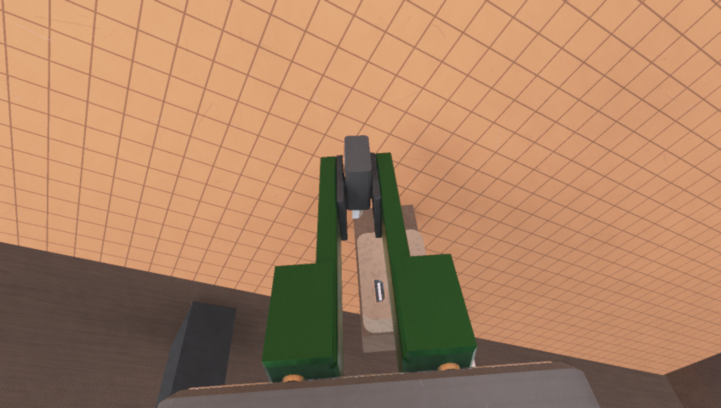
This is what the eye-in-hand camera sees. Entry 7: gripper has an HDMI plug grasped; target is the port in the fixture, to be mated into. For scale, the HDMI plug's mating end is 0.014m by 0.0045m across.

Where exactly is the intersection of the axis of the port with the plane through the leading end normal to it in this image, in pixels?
(377, 199)
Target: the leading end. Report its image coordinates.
(357, 205)
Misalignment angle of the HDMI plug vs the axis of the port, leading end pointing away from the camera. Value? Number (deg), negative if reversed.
4
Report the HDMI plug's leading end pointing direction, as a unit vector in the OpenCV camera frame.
[-0.02, 0.63, 0.78]
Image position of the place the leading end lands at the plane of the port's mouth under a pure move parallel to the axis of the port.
(363, 295)
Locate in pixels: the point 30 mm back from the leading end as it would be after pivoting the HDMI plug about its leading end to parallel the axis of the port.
(353, 151)
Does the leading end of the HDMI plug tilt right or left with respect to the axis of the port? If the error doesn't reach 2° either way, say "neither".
Left
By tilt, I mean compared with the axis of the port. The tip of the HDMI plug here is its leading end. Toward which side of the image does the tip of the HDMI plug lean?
Left
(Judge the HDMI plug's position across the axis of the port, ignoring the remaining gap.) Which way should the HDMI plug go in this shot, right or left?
It should go right.
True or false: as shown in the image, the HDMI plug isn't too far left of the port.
False
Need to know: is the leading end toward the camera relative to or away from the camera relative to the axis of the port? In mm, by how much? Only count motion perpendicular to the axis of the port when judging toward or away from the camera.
Toward, 3 mm
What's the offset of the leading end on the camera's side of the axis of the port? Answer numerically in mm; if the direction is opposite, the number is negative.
3
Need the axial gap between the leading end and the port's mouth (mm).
76 mm
